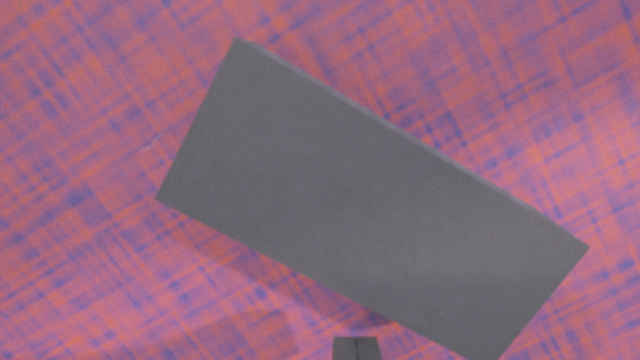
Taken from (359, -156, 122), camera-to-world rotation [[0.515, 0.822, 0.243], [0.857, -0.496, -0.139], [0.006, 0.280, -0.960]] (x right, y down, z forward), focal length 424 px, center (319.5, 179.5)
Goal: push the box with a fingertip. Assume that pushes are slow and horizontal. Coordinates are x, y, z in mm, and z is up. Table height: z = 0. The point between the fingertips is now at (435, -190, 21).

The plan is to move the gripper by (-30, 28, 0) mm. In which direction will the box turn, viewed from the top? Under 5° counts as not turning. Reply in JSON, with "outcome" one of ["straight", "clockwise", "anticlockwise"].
{"outcome": "anticlockwise"}
